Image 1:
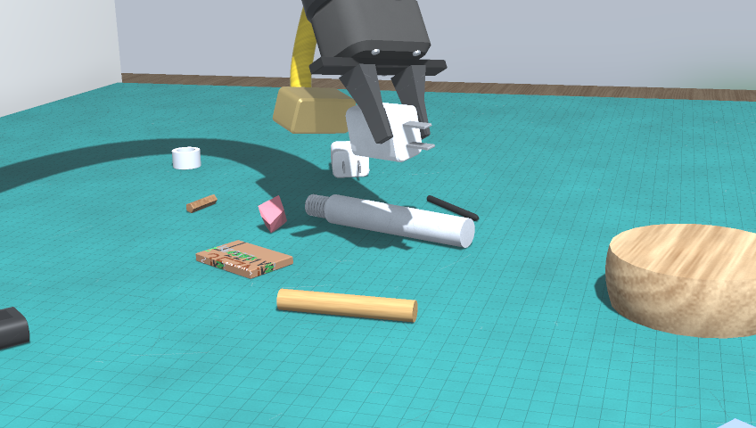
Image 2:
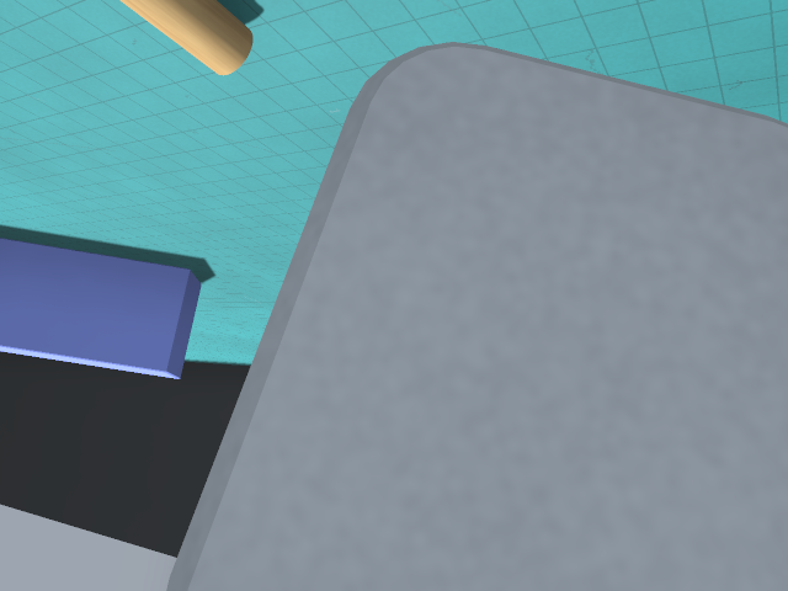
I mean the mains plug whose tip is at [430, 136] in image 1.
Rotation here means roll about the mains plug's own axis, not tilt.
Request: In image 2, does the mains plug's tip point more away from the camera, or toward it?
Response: away
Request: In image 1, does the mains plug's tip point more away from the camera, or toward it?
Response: toward
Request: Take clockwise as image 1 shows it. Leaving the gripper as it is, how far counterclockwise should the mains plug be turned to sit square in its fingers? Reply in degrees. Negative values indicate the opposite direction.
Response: -16
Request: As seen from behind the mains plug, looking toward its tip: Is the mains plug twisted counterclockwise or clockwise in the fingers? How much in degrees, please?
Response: clockwise, 16 degrees
